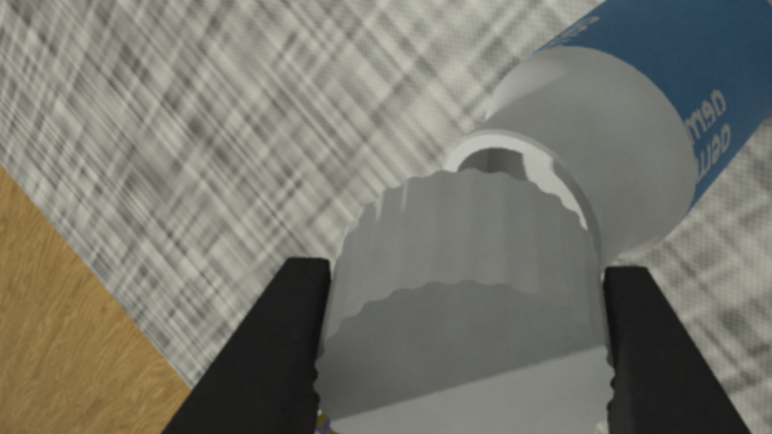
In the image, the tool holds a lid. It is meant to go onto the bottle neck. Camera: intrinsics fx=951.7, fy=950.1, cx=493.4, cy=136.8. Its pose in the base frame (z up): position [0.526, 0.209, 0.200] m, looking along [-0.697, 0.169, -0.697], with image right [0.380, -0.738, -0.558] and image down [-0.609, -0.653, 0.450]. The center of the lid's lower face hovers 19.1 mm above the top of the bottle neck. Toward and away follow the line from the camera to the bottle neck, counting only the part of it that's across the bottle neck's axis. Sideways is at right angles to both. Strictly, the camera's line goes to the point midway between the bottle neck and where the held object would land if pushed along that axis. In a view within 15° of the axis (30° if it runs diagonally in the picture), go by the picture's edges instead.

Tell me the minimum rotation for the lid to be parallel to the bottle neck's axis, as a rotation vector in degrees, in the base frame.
[-31, -14, 0]
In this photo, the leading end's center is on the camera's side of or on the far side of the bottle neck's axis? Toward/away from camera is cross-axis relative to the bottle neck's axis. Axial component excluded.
camera's side
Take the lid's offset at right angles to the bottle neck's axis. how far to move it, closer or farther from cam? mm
farther, 2.9 mm
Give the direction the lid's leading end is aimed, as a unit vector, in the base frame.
[-0.23, 0.51, -0.83]
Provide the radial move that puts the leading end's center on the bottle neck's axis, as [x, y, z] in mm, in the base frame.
[-2.8, 1.2, 0.0]
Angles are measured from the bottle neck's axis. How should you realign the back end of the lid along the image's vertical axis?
Tilt it up
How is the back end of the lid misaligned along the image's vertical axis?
Tilted down
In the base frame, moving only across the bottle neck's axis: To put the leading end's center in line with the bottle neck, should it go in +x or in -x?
-x
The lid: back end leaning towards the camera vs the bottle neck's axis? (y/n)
yes
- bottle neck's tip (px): [518, 219]
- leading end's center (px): [467, 273]
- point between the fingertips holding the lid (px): [467, 291]
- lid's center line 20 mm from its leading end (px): [465, 365]
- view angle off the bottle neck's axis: 48°
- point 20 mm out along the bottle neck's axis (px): [453, 279]
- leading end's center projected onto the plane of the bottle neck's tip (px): [529, 215]
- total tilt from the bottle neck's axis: 34°
